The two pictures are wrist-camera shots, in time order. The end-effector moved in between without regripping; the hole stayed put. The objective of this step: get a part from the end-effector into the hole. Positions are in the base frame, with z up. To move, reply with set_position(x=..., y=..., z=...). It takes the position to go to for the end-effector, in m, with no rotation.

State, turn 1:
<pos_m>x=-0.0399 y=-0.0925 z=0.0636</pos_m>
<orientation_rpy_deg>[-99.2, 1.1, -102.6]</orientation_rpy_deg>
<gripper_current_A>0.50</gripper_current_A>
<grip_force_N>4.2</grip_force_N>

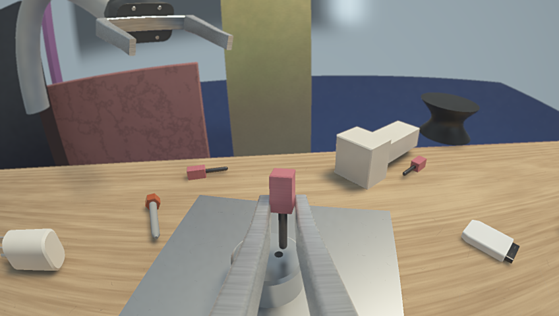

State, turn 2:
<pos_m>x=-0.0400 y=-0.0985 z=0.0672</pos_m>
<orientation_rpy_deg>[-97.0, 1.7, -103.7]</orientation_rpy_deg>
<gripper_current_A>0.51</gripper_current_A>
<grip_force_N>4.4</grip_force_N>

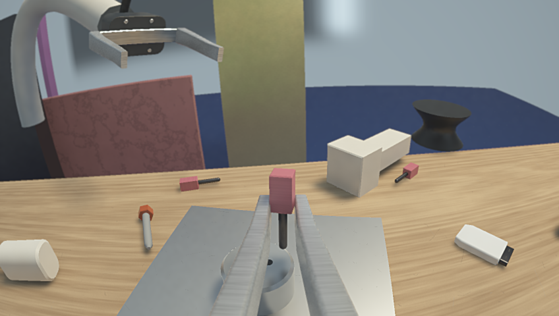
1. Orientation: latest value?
[-97.0, 1.7, -103.7]

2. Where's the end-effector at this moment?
x=-0.0400 y=-0.0985 z=0.0672
